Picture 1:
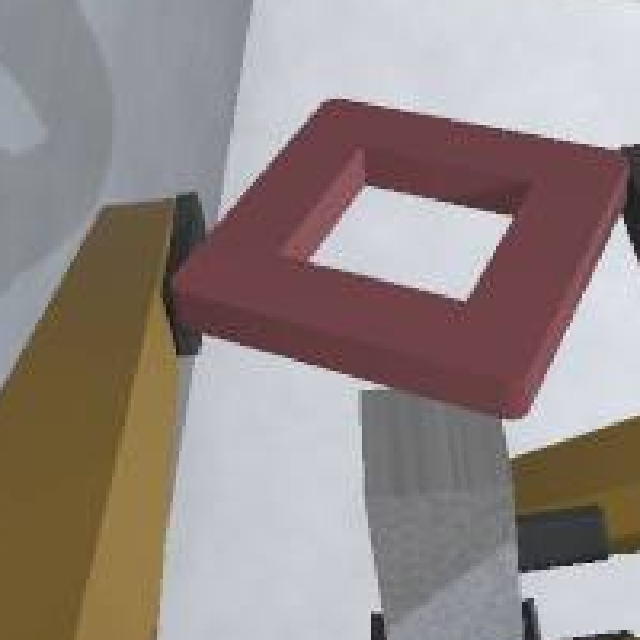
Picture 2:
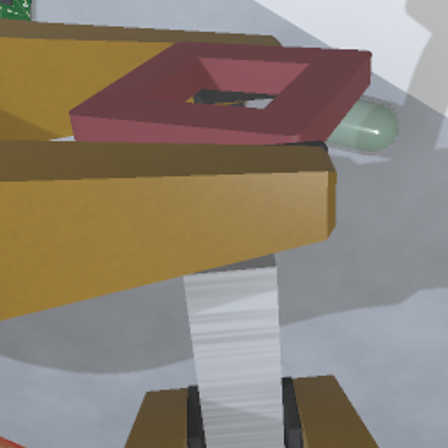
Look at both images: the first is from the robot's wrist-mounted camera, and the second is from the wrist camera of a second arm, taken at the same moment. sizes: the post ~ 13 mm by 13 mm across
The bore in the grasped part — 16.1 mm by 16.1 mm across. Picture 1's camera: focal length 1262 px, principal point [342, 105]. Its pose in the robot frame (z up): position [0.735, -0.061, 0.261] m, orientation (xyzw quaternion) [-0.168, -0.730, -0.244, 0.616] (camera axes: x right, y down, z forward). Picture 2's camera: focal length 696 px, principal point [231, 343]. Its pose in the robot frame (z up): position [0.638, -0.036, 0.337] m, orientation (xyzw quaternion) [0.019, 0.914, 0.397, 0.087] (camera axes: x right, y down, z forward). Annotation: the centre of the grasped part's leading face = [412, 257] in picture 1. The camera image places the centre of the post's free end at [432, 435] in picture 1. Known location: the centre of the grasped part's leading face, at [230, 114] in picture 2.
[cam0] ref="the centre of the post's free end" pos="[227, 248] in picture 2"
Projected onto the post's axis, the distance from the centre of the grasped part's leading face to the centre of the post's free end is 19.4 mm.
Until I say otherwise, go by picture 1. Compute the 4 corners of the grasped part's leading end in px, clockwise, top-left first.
[331, 133], [631, 193], [523, 428], [171, 327]
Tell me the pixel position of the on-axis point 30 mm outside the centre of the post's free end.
[402, 168]
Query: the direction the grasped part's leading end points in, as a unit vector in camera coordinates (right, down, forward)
[0.08, 0.84, 0.53]
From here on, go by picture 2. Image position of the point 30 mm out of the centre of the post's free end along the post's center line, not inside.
[207, 27]
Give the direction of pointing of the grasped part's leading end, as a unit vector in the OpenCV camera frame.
[0.08, 0.78, 0.62]
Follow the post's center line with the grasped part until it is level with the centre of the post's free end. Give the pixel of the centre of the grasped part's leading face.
[240, 247]
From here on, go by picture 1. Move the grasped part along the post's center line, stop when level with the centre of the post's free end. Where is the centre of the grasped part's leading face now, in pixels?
[430, 419]
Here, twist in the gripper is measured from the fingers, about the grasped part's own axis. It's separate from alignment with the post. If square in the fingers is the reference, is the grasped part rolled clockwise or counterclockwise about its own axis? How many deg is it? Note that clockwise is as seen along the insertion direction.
26.8 degrees clockwise
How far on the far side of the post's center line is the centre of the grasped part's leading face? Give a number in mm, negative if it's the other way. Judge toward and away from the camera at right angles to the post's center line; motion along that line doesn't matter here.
1.9
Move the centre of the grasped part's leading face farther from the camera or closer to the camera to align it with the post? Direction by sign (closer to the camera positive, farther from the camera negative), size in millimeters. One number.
1.9
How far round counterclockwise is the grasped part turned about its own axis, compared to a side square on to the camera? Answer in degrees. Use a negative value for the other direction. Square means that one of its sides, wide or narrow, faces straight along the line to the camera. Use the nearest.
-25.3
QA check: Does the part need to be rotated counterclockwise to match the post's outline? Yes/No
Yes
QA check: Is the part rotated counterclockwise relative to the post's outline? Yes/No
No
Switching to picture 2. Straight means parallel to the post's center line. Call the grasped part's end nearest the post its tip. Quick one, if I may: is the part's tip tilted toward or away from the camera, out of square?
Away
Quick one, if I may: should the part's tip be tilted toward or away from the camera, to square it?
Toward
